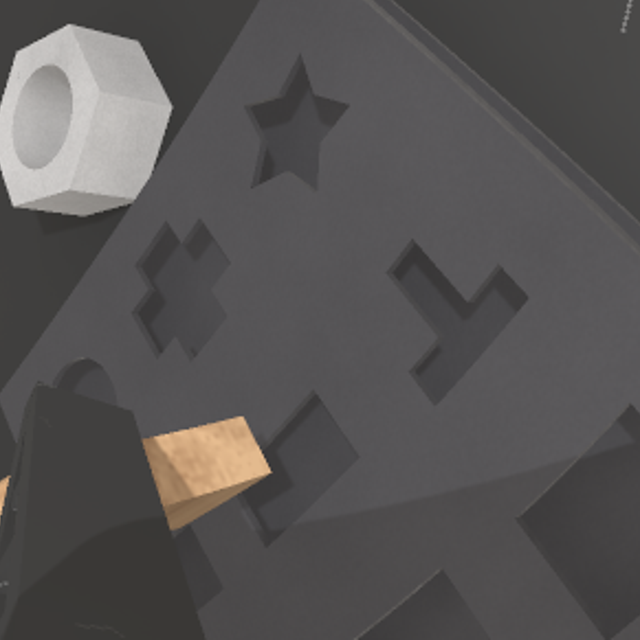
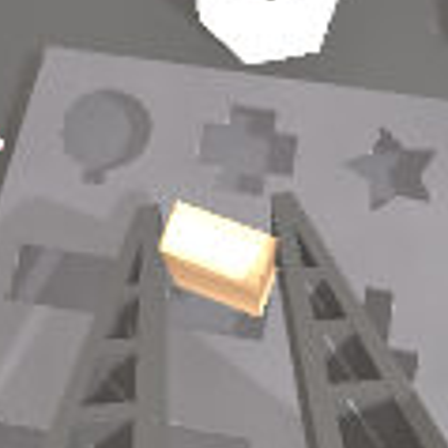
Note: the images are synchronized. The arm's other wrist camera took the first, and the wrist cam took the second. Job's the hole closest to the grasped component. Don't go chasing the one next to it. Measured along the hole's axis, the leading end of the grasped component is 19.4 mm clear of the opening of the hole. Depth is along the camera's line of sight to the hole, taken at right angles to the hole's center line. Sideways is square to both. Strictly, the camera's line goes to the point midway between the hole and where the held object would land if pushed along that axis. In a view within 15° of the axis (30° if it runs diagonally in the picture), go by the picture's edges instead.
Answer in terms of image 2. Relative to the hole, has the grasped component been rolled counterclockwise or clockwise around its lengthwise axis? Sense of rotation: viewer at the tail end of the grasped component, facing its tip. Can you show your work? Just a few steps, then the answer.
Across its tip, its midline runs from (187, 266) to (264, 296)
Matched to the hole, that would run from (185, 274) to (266, 288)
So it's rolled about 12° clockwise
Answer: clockwise
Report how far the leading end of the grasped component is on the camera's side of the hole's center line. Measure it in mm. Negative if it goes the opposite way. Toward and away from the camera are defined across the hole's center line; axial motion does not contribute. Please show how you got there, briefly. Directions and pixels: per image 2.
Image 2: tip at (225, 281), hole at (217, 303)
Image 1: tip at (214, 473), hole at (290, 470)
Let g be the gap along the axis, d the offset away from image 2's camera, and s the offset to the right in image 2
s ≈ 2.6 mm
In image 2 it looks 4.8 mm out along the axis: 0.31 g + 0.95 d - 0.02 s = 4.8
In image 1 it looks 11.3 mm out along the axis: 0.68 g + 0.55 d - 0.49 s = 11.3
Solving: g = 19.5 mm, d = -1.3 mm
Answer: +1.3
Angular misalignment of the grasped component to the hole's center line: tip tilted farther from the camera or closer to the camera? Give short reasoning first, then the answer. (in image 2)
If it were straight, the grasped component would be seen about 19° from end-on
It's seen about 10° from end-on
Its tail end leans 19 - 10 = 9° closer to the camera, so its tip points farther from the camera
Answer: farther
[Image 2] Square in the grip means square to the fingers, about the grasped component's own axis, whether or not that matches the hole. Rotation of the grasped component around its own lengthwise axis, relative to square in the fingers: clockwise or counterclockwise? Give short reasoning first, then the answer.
Across its tip, its midline runs from (187, 266) to (264, 296)
Square in the fingers, that would run from (184, 285) to (266, 277)
So it's rolled about 27° clockwise
Answer: clockwise
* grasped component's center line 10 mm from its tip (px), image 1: (169, 485)
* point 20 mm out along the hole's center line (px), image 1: (200, 481)
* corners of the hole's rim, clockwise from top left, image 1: (313, 388), (359, 457), (266, 548), (227, 481)
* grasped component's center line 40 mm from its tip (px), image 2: (218, 245)
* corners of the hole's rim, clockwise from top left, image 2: (173, 267), (272, 283), (262, 341), (161, 324)
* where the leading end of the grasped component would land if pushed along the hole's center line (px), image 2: (227, 307)
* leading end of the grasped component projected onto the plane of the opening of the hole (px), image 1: (301, 462)
